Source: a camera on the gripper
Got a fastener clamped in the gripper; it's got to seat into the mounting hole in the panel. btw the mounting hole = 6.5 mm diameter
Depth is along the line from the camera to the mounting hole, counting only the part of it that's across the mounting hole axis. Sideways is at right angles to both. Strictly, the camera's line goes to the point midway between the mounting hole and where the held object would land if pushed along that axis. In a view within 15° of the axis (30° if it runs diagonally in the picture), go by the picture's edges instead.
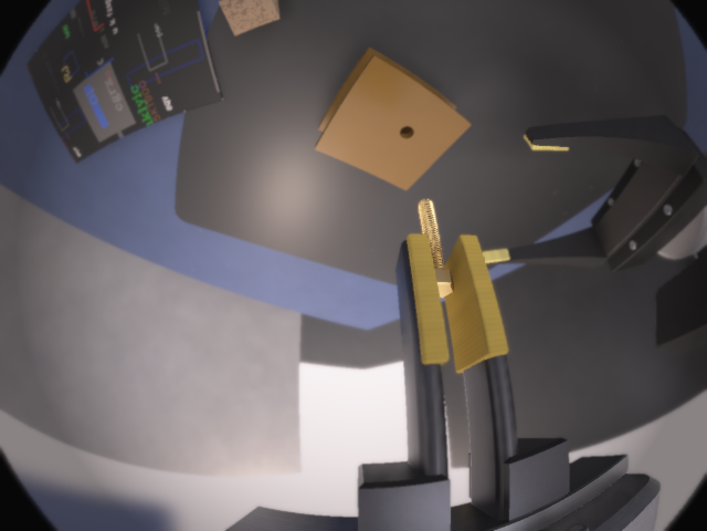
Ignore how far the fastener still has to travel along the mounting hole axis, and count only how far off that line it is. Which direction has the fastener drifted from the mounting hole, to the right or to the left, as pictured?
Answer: It has drifted to the left.
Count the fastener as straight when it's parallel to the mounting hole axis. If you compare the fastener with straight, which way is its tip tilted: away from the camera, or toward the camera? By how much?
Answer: Away from the camera, 5 degrees
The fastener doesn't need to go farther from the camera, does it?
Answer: No, it doesn't.
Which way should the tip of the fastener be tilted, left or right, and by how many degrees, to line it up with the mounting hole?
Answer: Left, 4 degrees
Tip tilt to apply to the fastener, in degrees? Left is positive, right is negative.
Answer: +4°
